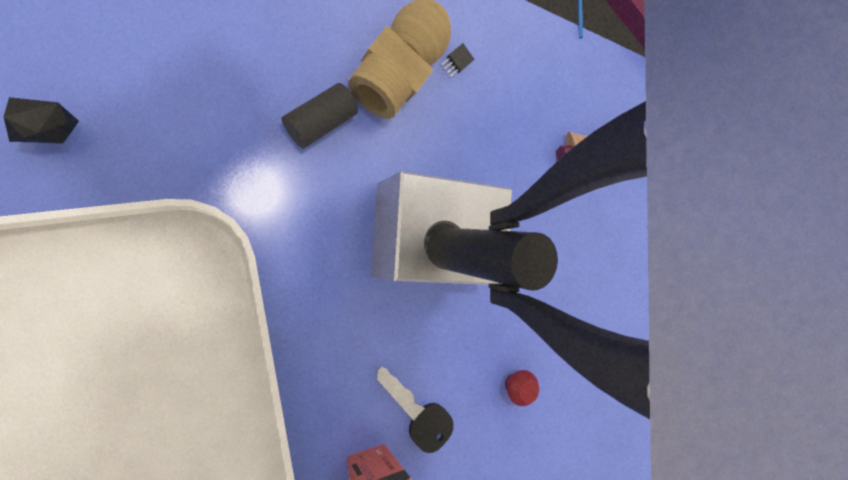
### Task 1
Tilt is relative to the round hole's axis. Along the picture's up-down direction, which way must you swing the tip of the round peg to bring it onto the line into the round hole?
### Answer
Downward

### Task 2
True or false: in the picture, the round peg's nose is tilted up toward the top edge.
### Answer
True

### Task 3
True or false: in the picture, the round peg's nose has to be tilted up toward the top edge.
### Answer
False

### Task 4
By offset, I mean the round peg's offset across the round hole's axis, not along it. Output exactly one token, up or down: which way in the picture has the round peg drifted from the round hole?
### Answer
down

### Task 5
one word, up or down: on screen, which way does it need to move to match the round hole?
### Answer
up
